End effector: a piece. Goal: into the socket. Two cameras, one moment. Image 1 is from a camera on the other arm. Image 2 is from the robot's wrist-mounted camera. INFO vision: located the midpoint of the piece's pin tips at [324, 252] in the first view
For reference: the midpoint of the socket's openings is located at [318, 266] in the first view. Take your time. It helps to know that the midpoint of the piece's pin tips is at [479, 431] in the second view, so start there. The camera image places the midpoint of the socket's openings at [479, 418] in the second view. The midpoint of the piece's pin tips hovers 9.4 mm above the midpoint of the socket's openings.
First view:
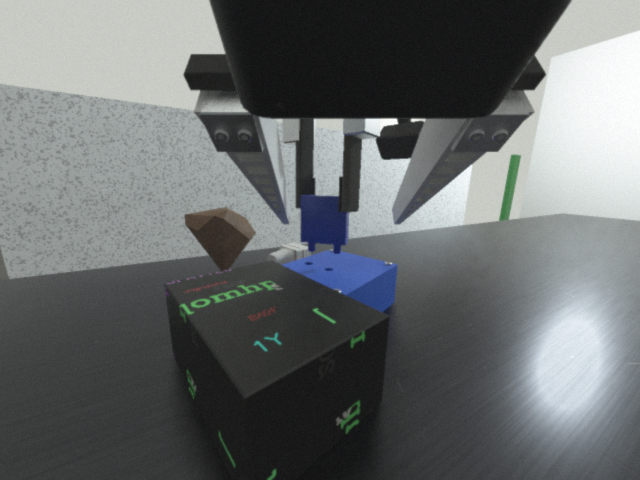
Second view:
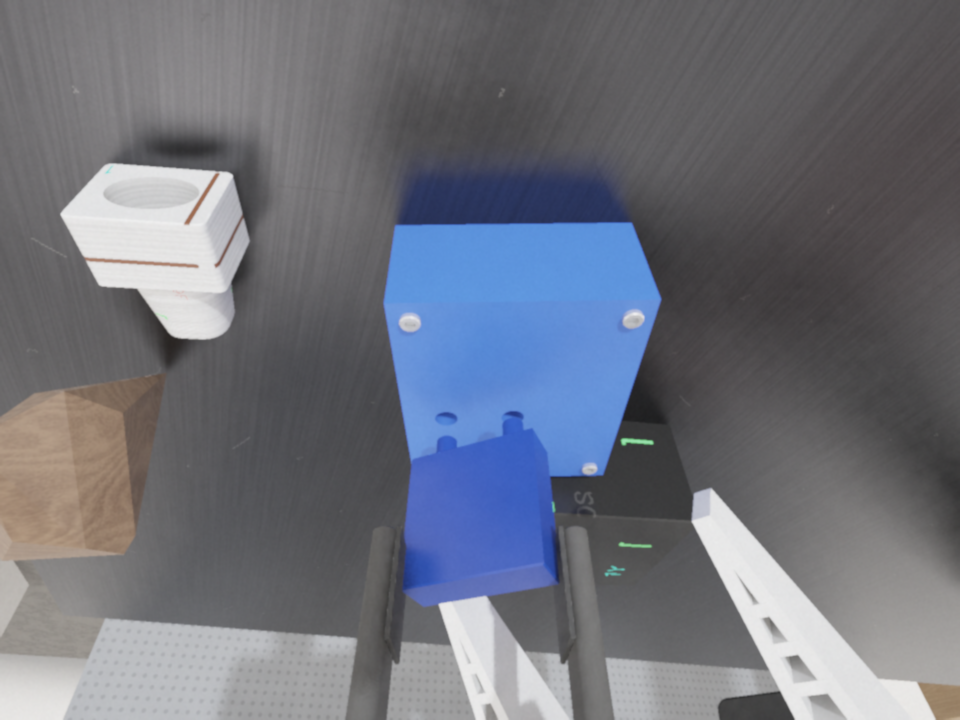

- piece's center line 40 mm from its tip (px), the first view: [325, 198]
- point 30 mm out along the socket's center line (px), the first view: [319, 226]
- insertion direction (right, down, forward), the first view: [-0.02, 0.97, 0.23]
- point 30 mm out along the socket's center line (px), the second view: [482, 513]
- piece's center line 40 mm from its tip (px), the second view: [479, 579]
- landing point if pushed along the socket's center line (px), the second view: [478, 404]
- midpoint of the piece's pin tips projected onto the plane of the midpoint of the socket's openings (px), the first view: [323, 264]
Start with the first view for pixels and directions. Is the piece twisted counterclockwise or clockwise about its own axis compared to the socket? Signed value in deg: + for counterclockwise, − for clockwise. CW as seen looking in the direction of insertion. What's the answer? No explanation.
23.9
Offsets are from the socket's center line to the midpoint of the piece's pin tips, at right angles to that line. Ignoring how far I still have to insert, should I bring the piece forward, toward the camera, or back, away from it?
I should bring it forward.
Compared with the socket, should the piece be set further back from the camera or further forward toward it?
Further forward
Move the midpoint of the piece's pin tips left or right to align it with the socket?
left
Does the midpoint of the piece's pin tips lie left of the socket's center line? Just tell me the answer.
no
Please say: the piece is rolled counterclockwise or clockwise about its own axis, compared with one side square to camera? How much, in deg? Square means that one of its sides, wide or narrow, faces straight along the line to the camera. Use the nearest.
clockwise, 14.1 degrees
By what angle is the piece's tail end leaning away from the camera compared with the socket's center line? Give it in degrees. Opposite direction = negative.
2.1
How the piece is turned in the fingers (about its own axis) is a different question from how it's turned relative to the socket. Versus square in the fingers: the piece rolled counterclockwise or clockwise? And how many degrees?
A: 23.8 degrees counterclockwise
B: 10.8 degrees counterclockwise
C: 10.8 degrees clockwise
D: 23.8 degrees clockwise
A
